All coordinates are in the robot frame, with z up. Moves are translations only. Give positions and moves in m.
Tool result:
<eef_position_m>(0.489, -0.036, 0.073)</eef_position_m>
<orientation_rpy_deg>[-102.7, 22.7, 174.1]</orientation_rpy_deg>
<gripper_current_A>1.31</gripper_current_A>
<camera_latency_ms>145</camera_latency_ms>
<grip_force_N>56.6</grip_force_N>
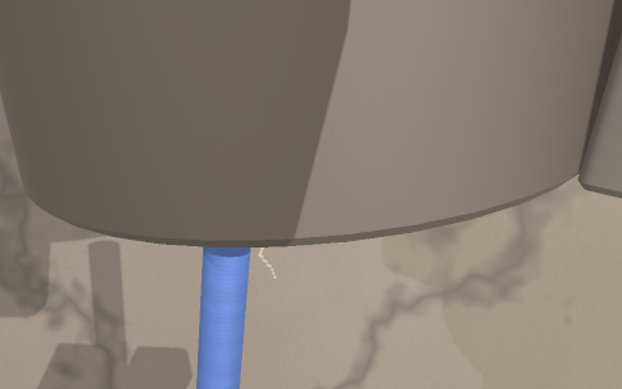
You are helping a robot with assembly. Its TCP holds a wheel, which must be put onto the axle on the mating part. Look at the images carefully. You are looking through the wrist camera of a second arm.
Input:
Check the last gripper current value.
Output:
1.31 A
